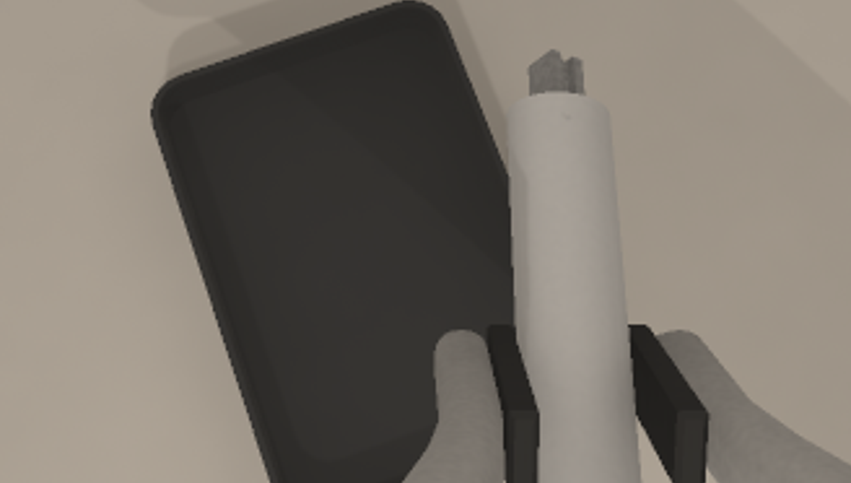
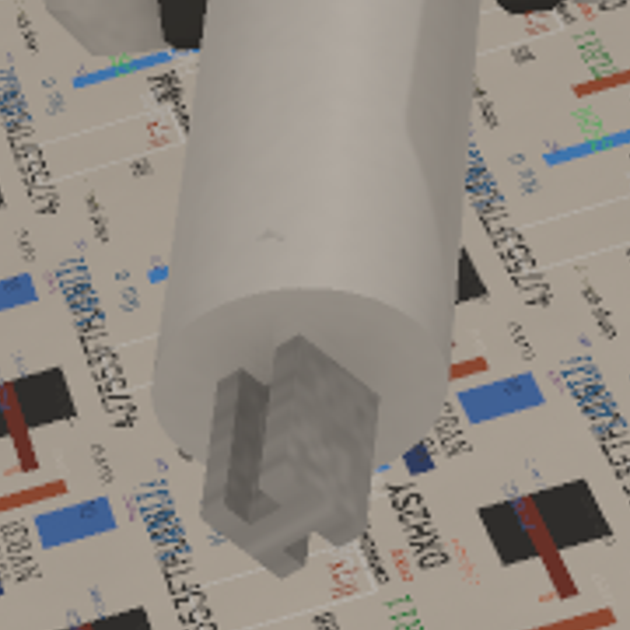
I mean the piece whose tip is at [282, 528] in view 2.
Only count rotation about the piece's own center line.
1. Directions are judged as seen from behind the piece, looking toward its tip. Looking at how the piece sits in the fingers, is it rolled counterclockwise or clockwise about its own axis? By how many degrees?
31.1 degrees clockwise
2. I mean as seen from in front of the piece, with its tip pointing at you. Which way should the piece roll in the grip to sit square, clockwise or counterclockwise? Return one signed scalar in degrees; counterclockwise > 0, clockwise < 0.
-31.1
